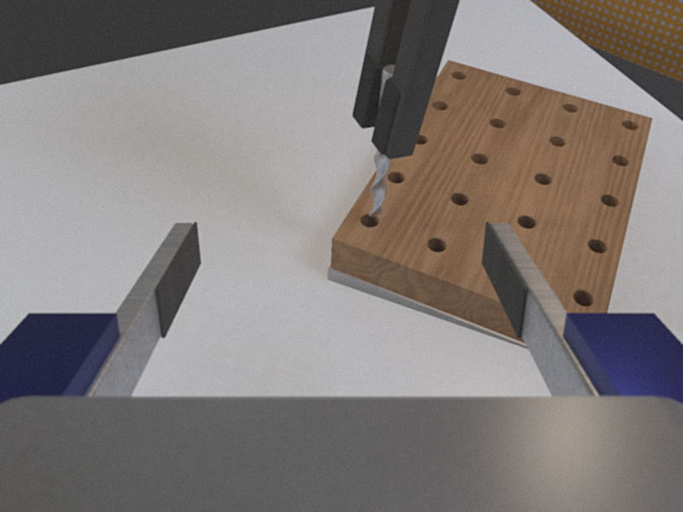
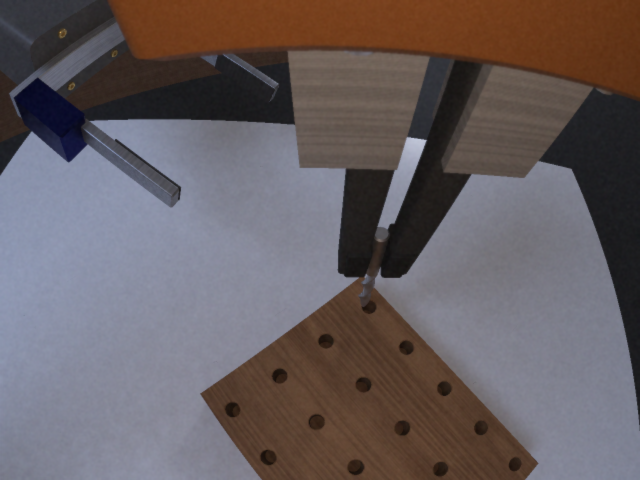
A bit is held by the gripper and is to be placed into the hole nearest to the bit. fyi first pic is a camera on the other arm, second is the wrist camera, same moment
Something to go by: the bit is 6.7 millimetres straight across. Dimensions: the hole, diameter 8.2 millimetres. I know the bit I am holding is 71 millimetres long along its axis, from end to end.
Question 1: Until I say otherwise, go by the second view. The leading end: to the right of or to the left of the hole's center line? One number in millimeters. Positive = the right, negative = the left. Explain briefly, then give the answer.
Leading end at [363, 301], hole at [369, 306]
Gap along the axis ≈ 8.5 mm
Pushed straight in, it lands at [361, 306]
Its miss has a component of 7.4 px to the left
Scale that way ≈ 1.75 px/mm
Offset = 7.4 / 1.75 = 4.2 mm
=> -4.2
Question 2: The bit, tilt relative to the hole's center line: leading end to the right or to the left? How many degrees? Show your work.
Leading end at [363, 301]
50 mm back along its center line: [374, 258]
If it were straight, that would be at [374, 258]
The difference has a component of 0.0 px to the left
At about 2.35 px/mm, that's 0.0 / 2.35 = 0.0 mm
Its tail end leans asin(0.0 / 50) = 0° that way
=> 0 degrees
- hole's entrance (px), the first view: [369, 220]
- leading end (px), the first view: [375, 213]
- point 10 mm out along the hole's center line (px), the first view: [371, 204]
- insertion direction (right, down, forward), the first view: [-0.04, 0.65, 0.76]
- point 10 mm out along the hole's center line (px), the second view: [371, 300]
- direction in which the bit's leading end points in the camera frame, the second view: [0.01, 0.51, 0.86]
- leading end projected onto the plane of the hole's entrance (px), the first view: [374, 226]
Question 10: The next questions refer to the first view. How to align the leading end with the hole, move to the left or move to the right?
left
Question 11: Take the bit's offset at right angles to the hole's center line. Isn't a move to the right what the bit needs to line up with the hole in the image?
No
